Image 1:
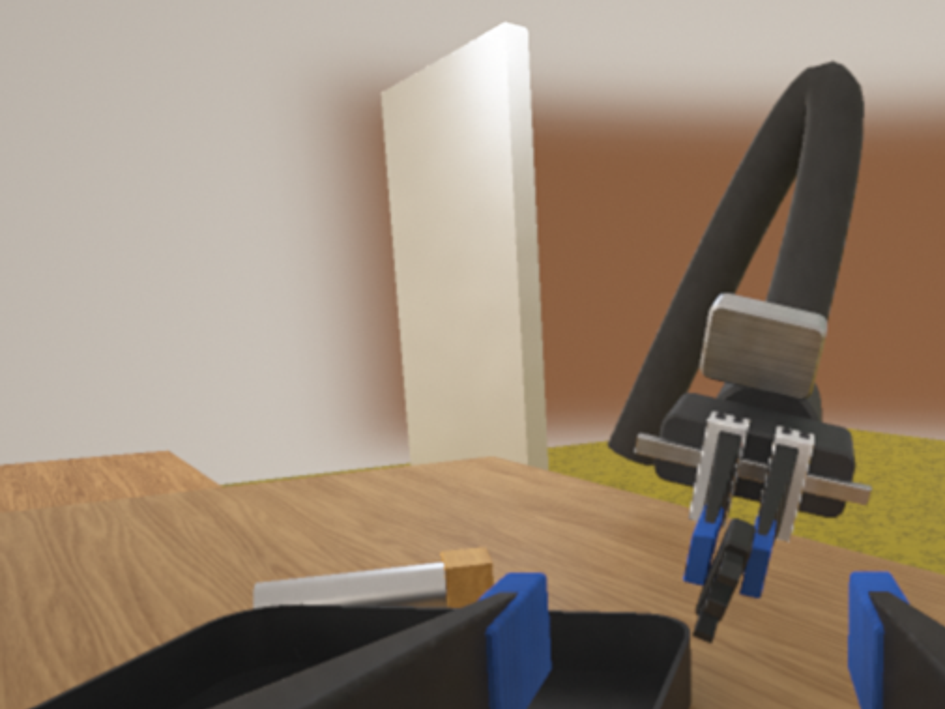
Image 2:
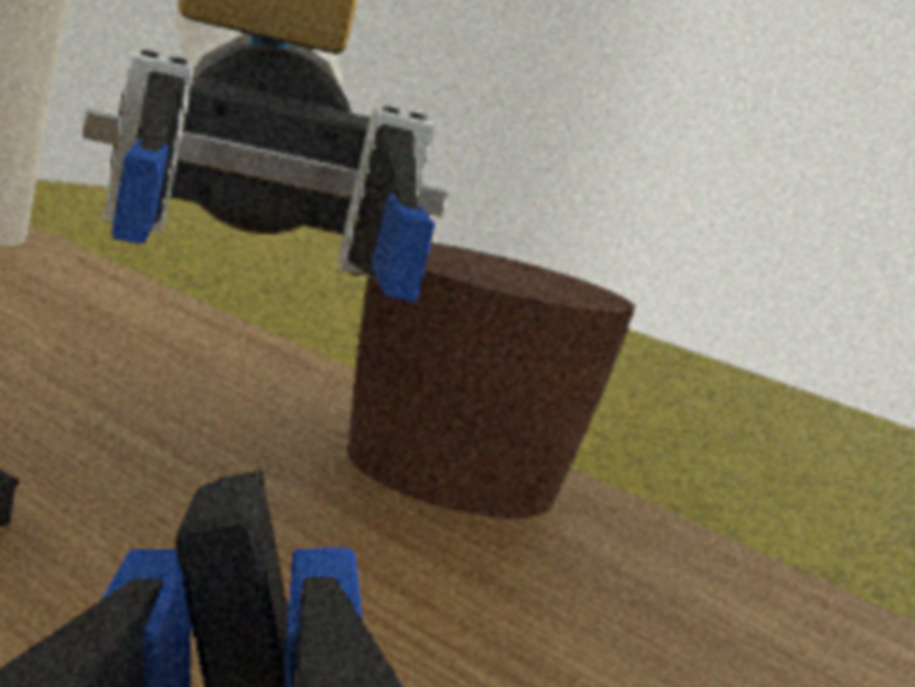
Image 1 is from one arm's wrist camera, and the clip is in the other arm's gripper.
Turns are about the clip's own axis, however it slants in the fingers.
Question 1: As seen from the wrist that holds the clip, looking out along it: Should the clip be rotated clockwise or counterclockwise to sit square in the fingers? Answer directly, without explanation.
Clockwise
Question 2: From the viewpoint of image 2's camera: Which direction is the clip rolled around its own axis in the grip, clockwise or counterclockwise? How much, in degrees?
Counterclockwise, 10 degrees
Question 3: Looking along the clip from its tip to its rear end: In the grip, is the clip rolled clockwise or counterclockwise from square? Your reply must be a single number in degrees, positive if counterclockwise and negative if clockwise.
-10
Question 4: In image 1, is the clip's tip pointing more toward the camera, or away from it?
Toward
